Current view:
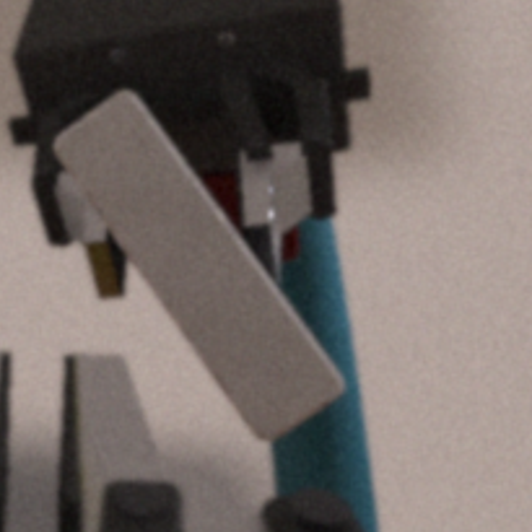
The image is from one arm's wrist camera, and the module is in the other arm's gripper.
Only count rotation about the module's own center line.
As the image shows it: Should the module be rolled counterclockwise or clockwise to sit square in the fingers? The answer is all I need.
Clockwise
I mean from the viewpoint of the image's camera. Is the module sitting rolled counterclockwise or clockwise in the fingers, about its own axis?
Counterclockwise
